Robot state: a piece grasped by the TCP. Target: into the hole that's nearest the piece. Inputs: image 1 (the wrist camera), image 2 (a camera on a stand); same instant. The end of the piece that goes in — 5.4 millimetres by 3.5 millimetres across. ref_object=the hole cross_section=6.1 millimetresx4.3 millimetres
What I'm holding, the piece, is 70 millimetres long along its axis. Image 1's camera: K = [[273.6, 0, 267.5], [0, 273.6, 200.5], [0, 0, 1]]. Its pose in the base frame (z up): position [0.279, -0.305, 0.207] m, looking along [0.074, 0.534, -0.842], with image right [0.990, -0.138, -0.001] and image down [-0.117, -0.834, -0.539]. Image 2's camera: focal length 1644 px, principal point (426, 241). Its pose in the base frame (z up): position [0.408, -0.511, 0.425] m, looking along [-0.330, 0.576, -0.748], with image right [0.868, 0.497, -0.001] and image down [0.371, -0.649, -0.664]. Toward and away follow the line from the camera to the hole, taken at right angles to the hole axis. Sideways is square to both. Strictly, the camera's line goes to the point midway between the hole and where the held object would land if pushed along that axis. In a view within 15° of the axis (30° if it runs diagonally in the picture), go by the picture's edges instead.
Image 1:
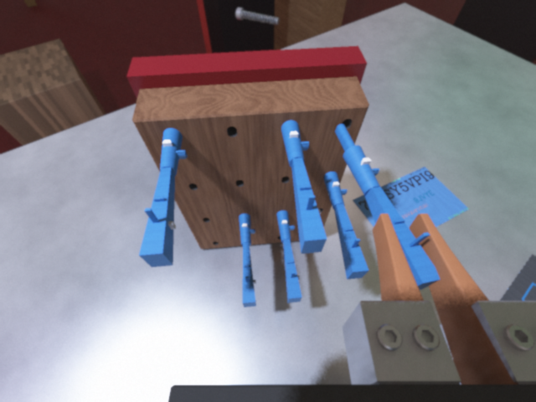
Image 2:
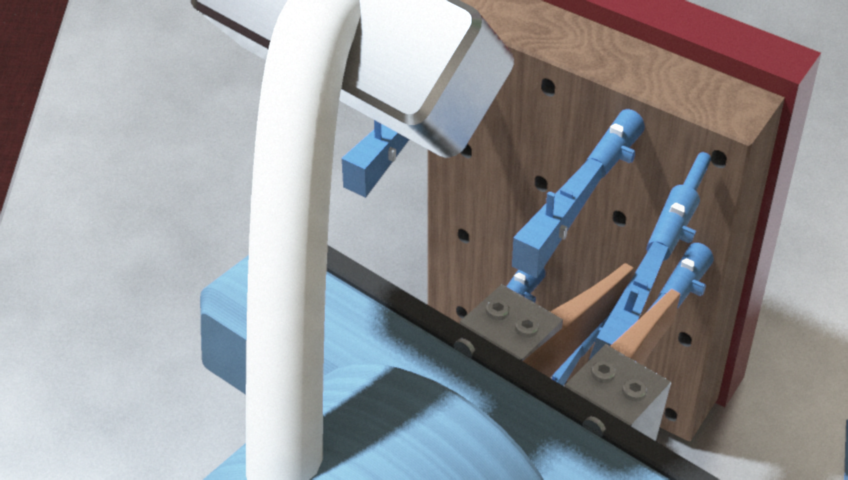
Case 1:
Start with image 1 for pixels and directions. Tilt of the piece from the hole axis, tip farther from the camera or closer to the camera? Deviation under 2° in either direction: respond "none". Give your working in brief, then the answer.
Tip at (339, 128)
50 mm back along its center line: (391, 228)
If it were straight, that would be at (374, 230)
The difference has a component of 3.3 px farther from the camera
At about 1.13 px/mm, that's 3.3 / 1.13 = 2.9 mm
Its tail end leans asin(2.9 / 50) = 3° that way, so its tip points closer to the camera
Answer: closer

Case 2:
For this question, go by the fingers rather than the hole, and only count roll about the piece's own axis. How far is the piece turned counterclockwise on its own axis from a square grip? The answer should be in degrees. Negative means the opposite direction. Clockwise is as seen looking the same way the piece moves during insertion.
-8

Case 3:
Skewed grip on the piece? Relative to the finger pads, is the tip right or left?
left

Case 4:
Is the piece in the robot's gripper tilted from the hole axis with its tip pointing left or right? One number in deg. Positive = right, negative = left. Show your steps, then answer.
Tip at (339, 128)
50 mm back along its center line: (391, 228)
If it were straight, that would be at (374, 230)
The difference has a component of 17.6 px right
At about 3.13 px/mm, that's 17.6 / 3.13 = 5.6 mm
Its tail end leans asin(5.6 / 50) = 6° that way, so its tip points left
Answer: -6
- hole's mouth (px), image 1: (346, 124)
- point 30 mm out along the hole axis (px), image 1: (366, 178)
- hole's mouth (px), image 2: (718, 159)
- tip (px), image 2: (703, 159)
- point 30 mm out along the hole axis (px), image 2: (665, 232)
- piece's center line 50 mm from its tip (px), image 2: (636, 295)
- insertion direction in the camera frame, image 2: [0.53, -0.63, 0.56]
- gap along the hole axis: 1.6 mm
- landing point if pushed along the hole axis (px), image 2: (706, 156)
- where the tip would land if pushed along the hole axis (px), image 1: (338, 125)
